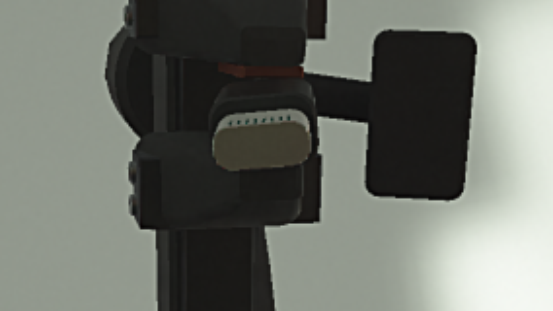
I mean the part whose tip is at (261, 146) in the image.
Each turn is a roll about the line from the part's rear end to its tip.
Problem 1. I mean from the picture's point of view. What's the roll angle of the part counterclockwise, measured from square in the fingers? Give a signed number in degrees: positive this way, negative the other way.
6

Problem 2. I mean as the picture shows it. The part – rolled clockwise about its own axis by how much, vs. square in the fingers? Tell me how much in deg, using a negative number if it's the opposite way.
-6

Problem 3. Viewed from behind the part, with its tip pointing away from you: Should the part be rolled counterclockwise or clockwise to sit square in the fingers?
Counterclockwise

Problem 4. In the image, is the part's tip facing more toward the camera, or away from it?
Toward
